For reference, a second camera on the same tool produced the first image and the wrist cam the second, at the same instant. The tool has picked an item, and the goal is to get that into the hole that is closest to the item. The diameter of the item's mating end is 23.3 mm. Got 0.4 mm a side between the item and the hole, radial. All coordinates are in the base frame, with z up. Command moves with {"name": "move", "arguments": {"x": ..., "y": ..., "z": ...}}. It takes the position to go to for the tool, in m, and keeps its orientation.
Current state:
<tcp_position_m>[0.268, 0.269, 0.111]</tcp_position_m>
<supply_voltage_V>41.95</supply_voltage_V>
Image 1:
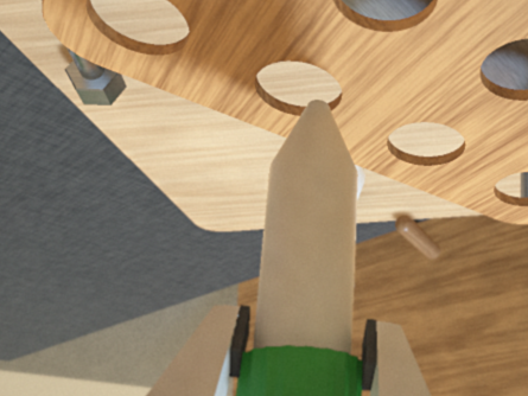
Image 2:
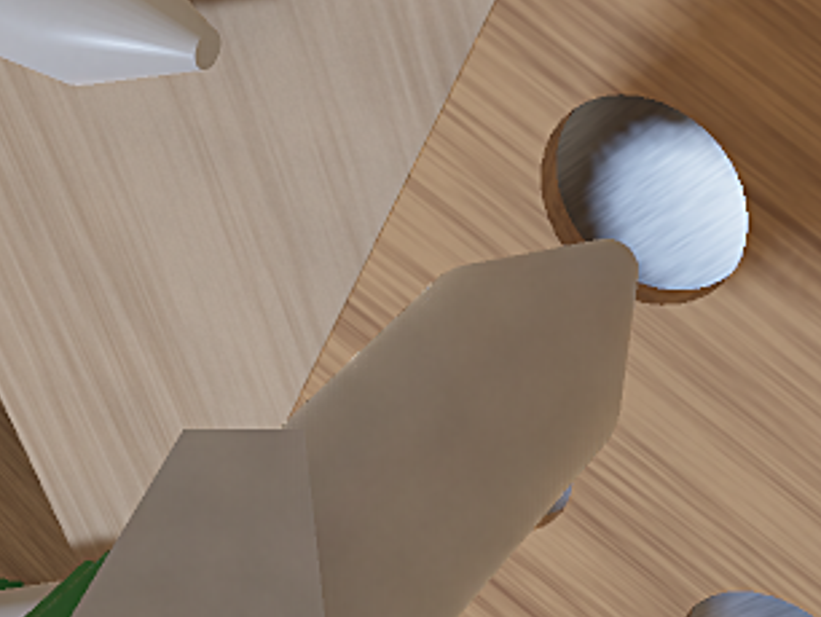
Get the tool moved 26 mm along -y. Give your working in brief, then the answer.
Now at [0.268, 0.269, 0.111]
Move by [0.000, -0.026, 0.000]
x: 0.268 + 0.000 = 0.268
y: 0.269 - 0.026 = 0.243
z: 0.111 + 0.000 = 0.111
Answer: {"name": "move", "arguments": {"x": 0.268, "y": 0.243, "z": 0.111}}
